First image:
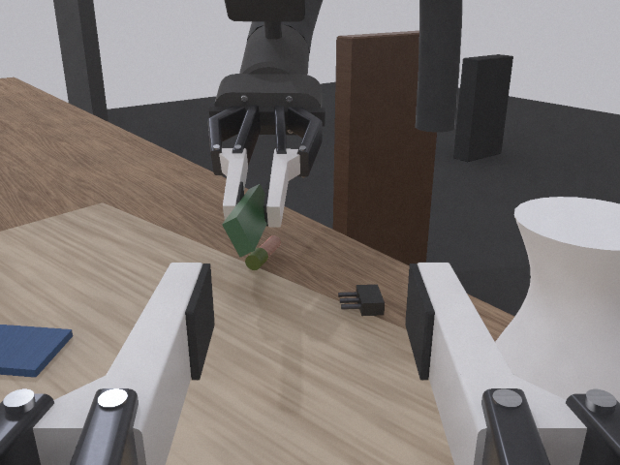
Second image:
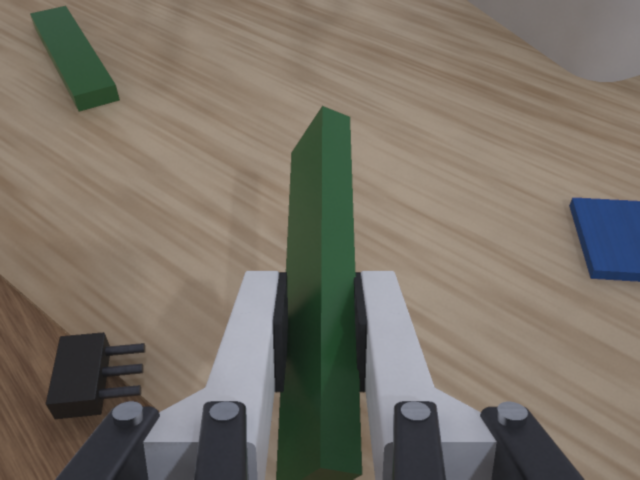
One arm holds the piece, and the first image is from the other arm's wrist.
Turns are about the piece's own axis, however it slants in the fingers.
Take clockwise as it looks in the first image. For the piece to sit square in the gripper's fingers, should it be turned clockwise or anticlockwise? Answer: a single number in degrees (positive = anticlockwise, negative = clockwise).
-27.1
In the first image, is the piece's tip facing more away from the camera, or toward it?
Toward
